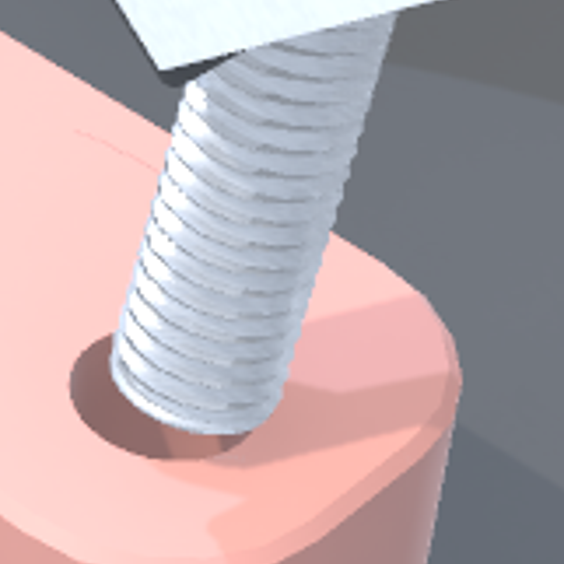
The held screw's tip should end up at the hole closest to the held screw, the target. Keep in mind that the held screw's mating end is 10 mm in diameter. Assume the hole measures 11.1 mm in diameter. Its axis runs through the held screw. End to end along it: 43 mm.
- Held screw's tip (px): [192, 383]
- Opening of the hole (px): [165, 392]
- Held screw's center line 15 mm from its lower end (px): [254, 171]
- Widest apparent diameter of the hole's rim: 195 px
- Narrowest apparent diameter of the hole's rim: 132 px
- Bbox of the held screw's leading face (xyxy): [109, 330, 275, 438]
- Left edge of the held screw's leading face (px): [109, 362]
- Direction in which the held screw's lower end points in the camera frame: [-0.12, 0.84, 0.52]
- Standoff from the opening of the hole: 2.5 mm
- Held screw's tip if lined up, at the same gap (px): [169, 360]
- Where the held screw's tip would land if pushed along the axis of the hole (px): [187, 415]
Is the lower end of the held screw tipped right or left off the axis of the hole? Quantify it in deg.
6.8 deg left
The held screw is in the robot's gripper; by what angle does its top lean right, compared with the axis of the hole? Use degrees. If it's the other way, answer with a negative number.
+6.8
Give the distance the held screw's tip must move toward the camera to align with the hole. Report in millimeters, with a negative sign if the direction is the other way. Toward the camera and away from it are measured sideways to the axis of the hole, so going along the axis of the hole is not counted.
-1.6
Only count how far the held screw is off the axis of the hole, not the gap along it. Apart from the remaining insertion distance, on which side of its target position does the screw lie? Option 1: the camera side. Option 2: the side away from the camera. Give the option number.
1
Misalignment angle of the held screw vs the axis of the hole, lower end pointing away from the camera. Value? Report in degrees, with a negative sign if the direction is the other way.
-6.8
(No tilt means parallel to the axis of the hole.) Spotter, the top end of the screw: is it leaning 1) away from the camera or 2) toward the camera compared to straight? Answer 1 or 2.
1
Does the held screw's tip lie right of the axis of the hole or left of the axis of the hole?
Right
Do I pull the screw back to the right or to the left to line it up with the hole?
left
